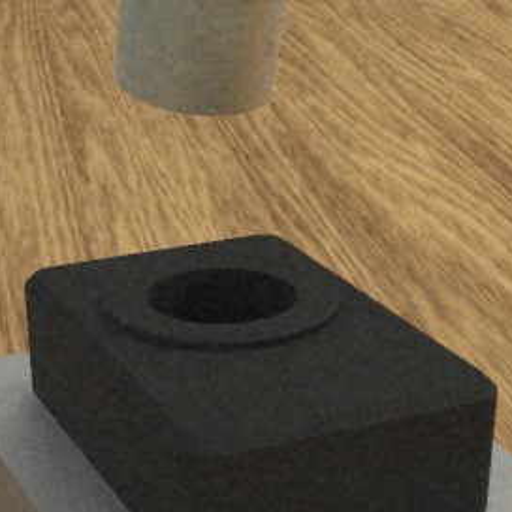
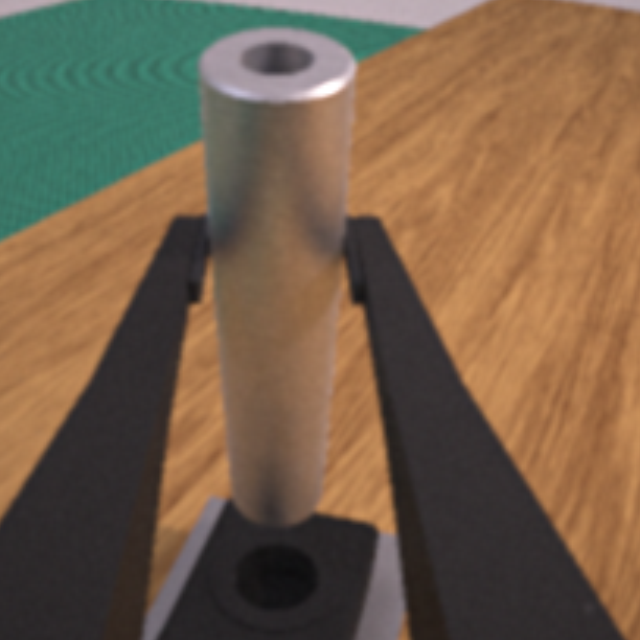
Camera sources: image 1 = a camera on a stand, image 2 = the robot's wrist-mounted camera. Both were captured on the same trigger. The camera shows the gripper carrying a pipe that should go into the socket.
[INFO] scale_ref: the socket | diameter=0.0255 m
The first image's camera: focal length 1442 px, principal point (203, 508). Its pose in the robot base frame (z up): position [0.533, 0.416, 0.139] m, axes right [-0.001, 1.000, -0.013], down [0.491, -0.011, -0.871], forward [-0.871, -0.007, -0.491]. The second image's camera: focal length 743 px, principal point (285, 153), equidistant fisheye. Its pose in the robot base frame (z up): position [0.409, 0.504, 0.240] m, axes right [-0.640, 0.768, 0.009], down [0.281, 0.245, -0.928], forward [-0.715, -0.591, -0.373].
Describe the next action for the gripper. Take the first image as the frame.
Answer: Tilt the pipe's rear end 7.5° to the left and 9.2° away from the viewer, pivoting on its bottom. Move the pipe 4.2 mm to the right and 5.5 mm toward the viewer. Then slide it straight in.
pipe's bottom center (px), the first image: (193, 82)
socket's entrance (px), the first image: (221, 295)
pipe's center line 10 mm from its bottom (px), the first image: (200, 19)
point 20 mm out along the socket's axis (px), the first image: (220, 176)
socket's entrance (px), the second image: (275, 576)
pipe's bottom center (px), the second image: (277, 487)
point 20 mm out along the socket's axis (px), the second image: (275, 536)
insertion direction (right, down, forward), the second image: [-0.01, 0.93, 0.37]
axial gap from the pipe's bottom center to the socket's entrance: 33.5 mm
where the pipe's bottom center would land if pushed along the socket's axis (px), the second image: (276, 558)
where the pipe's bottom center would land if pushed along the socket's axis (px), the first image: (196, 283)
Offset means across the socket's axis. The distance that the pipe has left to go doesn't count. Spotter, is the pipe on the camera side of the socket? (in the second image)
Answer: No
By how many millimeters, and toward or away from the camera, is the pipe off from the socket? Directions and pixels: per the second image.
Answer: 6.9 mm away from the camera.
